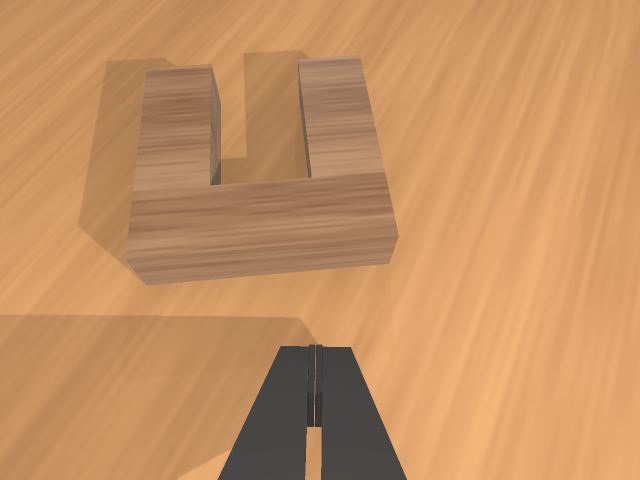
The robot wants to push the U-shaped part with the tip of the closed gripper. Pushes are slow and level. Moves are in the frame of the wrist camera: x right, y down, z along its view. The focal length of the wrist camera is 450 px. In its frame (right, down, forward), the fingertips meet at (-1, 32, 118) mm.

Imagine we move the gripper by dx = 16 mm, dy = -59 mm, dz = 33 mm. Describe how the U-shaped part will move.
It slides, and turns counterclockwise by about 35° (seen from above).

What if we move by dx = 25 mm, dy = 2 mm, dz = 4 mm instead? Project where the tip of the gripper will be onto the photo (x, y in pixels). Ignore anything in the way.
(408, 362)
